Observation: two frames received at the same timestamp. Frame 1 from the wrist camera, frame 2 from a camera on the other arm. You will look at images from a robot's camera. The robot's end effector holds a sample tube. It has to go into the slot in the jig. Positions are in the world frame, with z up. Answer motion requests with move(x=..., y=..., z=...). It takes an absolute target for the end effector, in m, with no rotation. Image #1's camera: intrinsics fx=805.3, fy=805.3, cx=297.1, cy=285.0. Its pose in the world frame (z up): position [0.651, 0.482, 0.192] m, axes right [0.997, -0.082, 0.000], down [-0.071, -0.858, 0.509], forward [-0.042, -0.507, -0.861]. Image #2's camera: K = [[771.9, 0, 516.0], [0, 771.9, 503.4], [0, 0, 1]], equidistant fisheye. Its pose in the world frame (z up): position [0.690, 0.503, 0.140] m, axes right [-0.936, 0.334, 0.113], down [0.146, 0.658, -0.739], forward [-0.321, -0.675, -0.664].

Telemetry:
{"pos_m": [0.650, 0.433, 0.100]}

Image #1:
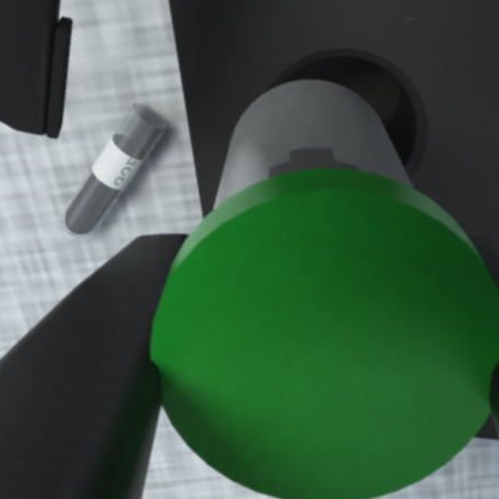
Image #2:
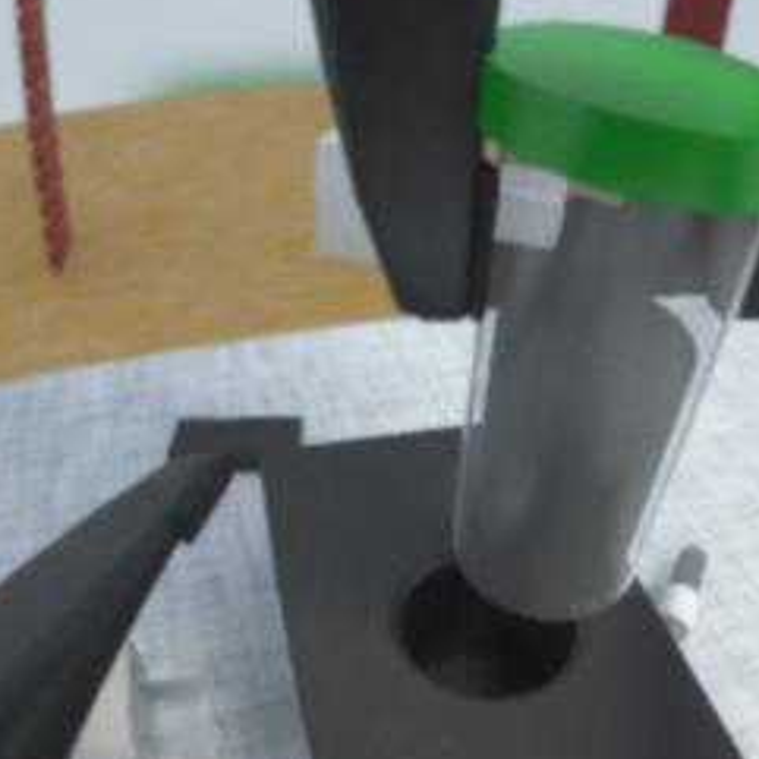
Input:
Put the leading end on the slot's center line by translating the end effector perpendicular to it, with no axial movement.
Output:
move(x=0.656, y=0.430, z=0.100)
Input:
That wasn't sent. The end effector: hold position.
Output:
move(x=0.650, y=0.433, z=0.100)
